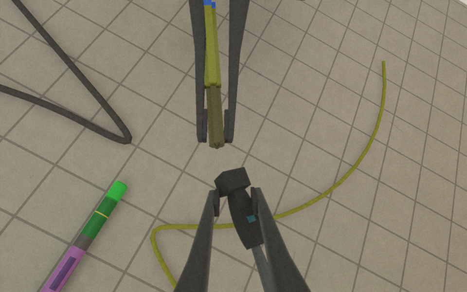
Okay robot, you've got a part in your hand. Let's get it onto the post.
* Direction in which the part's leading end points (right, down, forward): [-0.34, -0.89, 0.31]
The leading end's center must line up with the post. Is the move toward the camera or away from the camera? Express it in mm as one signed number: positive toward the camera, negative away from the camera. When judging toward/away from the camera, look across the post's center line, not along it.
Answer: +4.0
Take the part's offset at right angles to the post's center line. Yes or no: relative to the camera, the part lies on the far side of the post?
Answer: Yes
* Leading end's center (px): (228, 173)
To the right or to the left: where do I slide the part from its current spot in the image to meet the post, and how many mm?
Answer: To the left, 4.8 mm
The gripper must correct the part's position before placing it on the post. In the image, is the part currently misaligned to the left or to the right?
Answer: To the right
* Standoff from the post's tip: 12.3 mm
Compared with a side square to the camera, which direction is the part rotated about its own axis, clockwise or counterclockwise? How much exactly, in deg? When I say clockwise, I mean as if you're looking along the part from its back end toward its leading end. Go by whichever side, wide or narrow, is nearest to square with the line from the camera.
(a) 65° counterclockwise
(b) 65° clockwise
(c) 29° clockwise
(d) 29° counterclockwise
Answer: c
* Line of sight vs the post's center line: 69°
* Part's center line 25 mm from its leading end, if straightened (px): (233, 226)
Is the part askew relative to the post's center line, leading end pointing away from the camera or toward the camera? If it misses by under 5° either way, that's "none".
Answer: none
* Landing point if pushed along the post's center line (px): (227, 149)
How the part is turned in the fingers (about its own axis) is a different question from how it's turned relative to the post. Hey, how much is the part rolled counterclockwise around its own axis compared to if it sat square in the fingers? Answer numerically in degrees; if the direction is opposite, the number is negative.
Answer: -25
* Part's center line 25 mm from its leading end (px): (247, 223)
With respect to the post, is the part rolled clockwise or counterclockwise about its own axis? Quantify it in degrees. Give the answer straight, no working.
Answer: 21° clockwise
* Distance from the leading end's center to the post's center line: 6.2 mm
